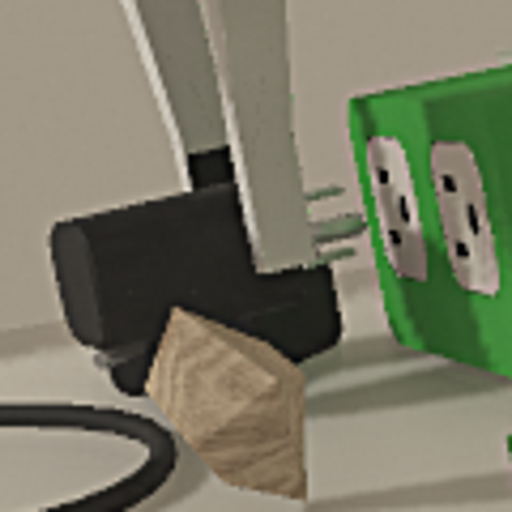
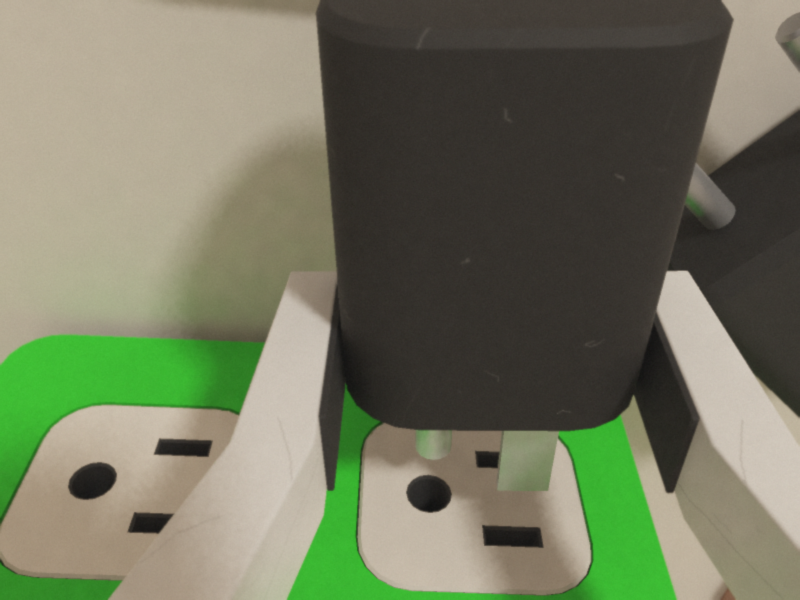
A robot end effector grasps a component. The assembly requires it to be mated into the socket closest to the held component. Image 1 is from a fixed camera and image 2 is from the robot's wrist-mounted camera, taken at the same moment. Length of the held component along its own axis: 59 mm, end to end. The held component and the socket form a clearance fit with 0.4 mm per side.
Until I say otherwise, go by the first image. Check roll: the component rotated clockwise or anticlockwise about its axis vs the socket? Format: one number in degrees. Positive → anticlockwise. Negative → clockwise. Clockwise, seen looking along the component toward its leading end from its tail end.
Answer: -0.7

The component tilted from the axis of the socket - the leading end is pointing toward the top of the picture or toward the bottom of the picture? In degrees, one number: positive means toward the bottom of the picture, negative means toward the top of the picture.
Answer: -1.2

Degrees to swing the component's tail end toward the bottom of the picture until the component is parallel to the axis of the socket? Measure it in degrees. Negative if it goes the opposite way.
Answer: -1.2

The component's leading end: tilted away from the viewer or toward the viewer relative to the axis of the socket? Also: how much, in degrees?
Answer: away, 3.6°
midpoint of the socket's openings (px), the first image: (395, 207)
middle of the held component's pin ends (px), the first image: (353, 221)
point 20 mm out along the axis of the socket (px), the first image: (300, 228)
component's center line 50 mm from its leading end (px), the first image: (116, 277)
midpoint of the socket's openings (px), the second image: (470, 495)
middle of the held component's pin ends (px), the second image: (477, 448)
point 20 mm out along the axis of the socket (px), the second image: (489, 396)
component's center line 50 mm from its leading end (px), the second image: (507, 82)
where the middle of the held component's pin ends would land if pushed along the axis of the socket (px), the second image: (469, 490)
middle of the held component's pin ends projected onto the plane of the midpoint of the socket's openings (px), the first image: (396, 212)

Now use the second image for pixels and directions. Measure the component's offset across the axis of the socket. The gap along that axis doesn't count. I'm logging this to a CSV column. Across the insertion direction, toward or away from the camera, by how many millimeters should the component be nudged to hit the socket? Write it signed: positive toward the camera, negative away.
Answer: 0.8
